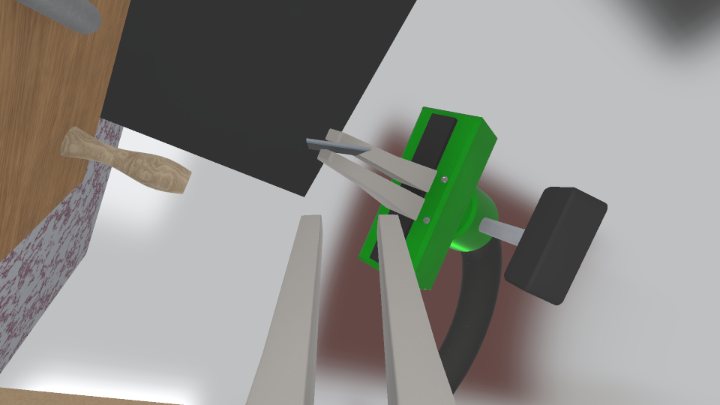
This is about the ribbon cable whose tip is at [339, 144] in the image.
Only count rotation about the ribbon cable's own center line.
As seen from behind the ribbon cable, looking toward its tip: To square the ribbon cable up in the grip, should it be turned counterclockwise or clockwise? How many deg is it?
16 deg counterclockwise
